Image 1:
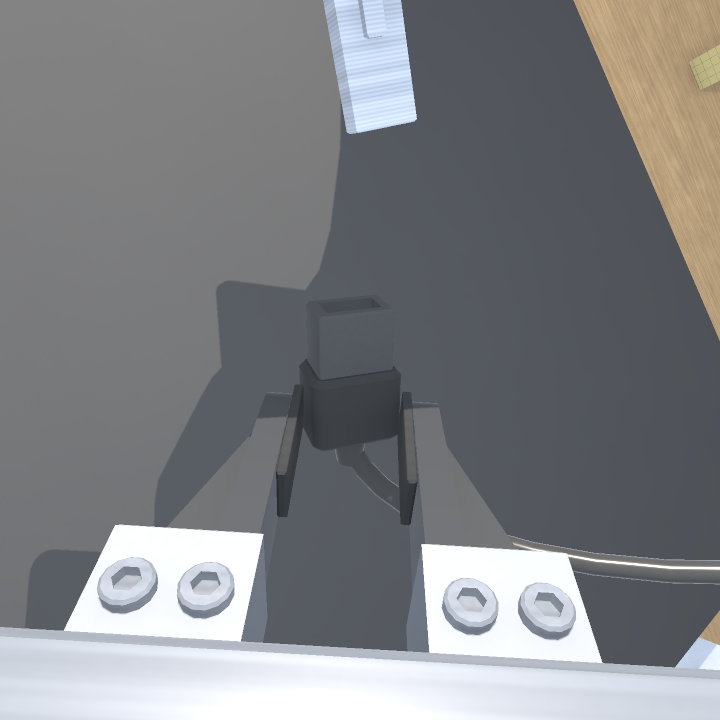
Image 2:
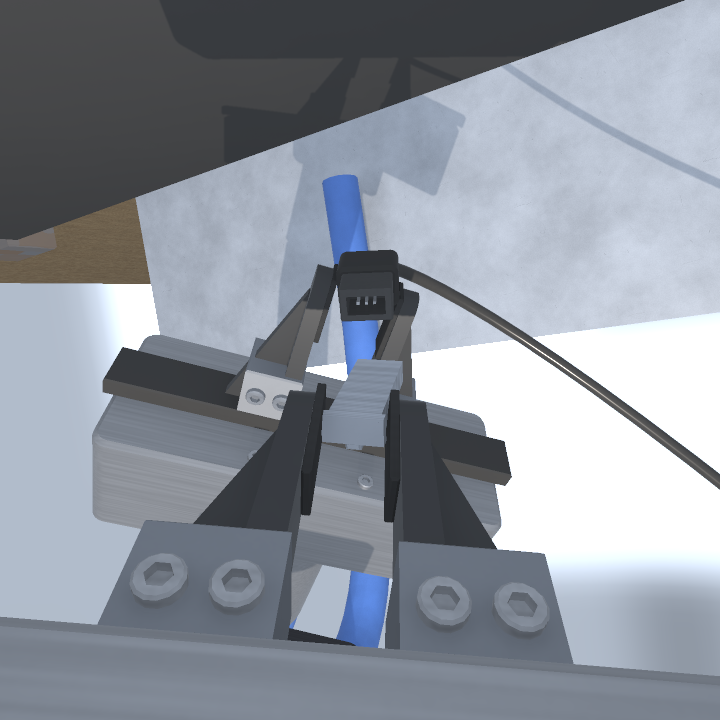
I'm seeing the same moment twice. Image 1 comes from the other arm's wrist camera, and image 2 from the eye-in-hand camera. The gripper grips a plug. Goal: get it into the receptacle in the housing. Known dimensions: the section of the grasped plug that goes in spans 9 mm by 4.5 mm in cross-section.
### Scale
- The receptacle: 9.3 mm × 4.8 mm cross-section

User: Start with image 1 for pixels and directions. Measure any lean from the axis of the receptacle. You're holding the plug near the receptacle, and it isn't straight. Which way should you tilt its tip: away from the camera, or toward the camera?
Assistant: away
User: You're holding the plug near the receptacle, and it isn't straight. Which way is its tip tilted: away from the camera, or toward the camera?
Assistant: toward
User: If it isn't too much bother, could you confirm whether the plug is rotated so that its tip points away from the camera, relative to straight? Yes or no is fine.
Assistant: No
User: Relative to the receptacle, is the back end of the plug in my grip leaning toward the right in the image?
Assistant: No
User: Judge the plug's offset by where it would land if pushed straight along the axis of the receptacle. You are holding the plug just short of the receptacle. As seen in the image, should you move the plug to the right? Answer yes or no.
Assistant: No
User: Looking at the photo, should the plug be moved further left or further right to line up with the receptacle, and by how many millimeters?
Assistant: Further left, 4 mm
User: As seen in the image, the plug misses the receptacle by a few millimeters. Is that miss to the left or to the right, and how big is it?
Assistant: To the right, 4 mm
